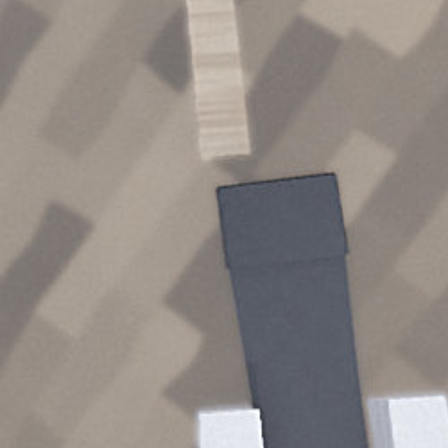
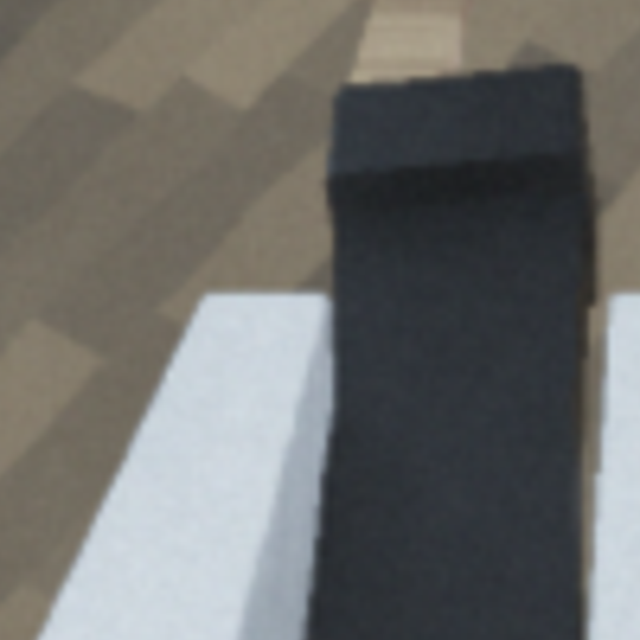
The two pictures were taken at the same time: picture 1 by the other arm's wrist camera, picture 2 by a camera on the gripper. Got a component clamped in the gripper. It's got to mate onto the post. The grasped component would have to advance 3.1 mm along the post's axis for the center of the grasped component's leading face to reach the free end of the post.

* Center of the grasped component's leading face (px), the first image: (273, 178)
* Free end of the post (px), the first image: (225, 157)
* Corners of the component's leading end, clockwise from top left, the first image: (214, 186), (337, 170), (329, 172), (216, 186)
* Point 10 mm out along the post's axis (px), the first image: (235, 252)
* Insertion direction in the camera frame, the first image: [-0.07, -0.94, 0.34]
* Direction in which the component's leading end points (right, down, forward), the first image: [-0.12, -0.98, 0.17]
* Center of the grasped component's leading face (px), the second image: (467, 147)
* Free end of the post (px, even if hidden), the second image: (383, 160)
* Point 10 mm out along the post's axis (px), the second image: (362, 243)
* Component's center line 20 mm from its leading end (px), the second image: (457, 399)
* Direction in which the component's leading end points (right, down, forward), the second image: [-0.05, -0.47, 0.88]
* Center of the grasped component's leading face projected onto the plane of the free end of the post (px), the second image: (472, 123)
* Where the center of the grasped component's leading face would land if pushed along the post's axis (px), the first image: (270, 149)

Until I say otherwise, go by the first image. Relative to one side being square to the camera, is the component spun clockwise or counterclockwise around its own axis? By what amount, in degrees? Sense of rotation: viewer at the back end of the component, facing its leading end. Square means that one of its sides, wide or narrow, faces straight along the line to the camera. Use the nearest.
2 degrees clockwise

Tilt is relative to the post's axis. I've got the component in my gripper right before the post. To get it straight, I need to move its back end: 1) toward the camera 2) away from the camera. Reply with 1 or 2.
1

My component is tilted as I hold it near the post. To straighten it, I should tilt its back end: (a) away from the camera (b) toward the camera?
b

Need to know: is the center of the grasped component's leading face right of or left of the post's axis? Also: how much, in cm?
0.48 cm right

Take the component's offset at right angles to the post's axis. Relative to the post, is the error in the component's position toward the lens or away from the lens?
Toward the lens
